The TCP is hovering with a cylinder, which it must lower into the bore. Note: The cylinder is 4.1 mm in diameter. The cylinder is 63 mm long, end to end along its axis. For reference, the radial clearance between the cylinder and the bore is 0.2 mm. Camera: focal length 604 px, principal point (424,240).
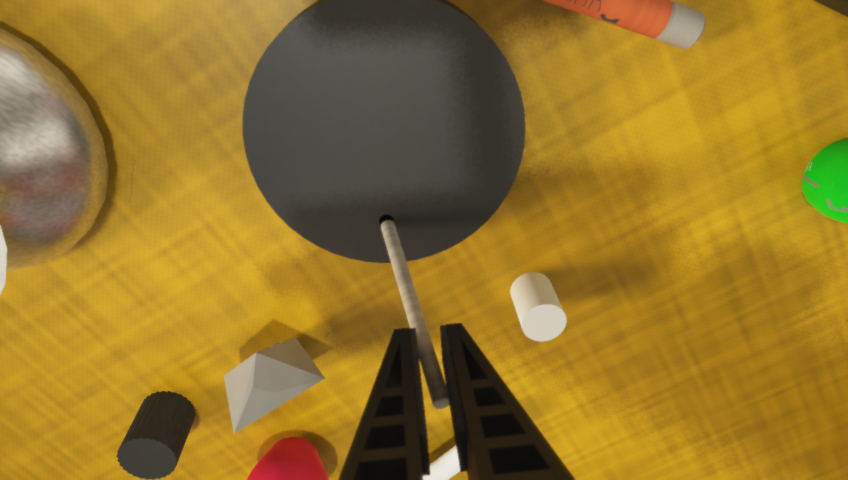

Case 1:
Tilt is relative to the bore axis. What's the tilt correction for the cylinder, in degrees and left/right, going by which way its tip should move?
11° right

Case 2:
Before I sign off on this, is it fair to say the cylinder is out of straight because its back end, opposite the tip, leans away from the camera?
Yes

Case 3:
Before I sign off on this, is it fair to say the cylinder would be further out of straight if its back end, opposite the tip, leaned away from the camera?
Yes
